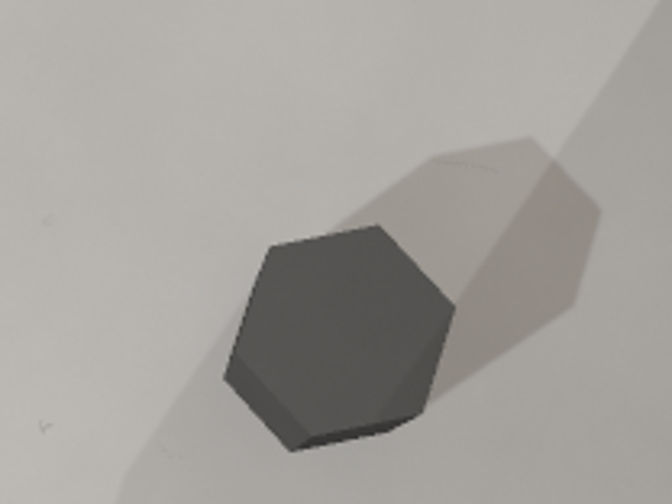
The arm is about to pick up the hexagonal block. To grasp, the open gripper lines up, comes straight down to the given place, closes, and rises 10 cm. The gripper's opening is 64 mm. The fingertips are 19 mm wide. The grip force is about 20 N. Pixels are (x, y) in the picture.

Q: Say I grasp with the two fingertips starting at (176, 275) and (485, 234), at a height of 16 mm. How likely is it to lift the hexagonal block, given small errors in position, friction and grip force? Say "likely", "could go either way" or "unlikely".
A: could go either way
